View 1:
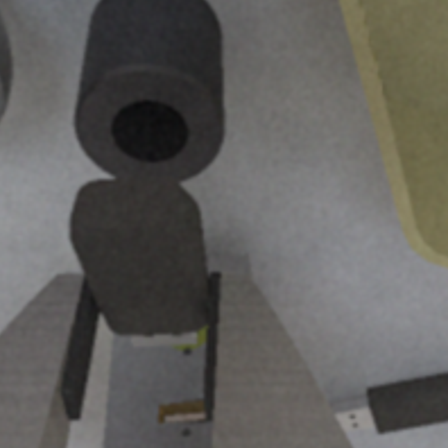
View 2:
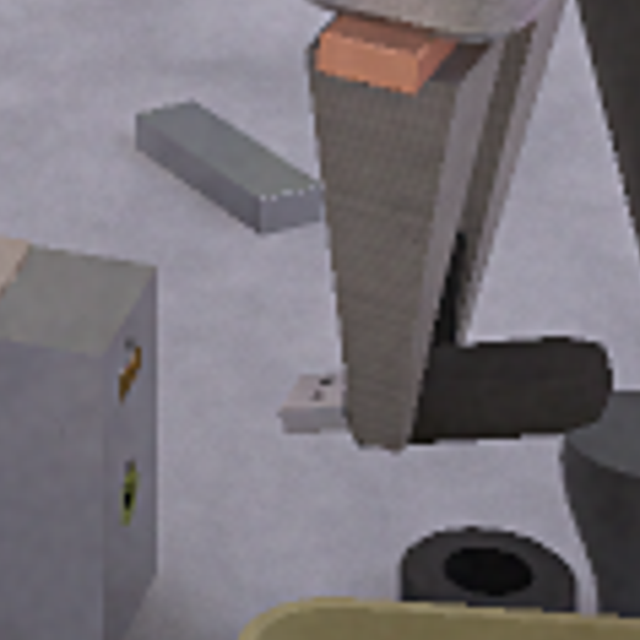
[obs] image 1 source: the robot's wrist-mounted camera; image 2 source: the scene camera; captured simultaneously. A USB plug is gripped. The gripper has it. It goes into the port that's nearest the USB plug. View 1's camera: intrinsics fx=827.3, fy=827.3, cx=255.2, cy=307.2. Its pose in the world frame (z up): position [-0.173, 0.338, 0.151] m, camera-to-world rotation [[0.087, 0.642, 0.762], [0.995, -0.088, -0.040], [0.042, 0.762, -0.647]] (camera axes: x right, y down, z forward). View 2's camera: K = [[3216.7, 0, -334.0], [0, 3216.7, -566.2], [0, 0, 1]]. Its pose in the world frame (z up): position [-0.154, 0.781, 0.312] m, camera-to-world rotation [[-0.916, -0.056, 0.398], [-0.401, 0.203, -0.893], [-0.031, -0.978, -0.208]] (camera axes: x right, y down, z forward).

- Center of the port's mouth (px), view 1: [186, 411]
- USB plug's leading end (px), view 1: [165, 334]
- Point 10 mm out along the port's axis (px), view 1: [179, 385]
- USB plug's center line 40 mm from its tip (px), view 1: [138, 235]
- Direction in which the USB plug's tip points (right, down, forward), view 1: [0.00, 0.39, 0.92]
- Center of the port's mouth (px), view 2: [128, 374]
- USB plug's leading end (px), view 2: [292, 404]
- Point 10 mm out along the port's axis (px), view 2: [189, 385]
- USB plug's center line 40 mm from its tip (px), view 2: [536, 386]
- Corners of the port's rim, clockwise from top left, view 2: [139, 342], [139, 371], [118, 407], [118, 378]
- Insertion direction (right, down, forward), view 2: [-0.92, -0.06, 0.40]
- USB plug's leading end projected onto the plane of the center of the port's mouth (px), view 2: [128, 375]
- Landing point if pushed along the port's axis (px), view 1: [186, 411]
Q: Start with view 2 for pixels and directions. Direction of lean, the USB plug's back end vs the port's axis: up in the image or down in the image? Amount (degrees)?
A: Up, 13°
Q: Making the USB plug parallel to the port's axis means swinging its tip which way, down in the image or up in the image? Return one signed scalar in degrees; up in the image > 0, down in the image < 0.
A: 13
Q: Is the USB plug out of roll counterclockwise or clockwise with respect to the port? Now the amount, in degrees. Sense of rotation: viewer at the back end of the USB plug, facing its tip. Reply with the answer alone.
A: 0°
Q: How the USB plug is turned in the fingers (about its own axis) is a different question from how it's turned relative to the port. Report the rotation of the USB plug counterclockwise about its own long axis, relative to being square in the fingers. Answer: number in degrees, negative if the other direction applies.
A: 3
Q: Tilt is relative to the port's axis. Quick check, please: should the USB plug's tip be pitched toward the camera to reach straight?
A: Yes
